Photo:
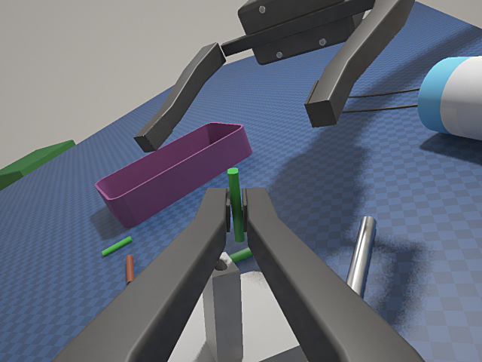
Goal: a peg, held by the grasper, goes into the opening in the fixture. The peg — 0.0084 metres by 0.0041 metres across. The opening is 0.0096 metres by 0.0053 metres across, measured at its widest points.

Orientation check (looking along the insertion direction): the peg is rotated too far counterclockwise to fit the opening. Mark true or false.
False

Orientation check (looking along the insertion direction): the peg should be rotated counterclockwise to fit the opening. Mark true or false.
True

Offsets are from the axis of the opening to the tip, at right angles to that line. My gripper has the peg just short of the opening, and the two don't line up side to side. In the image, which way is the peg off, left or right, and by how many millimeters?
Right, 9.0 mm

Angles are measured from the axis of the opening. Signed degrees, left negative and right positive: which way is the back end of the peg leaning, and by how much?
-4°

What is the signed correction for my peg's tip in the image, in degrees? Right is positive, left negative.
-4°

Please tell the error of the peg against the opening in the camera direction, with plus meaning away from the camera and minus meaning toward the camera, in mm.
+3.8 mm
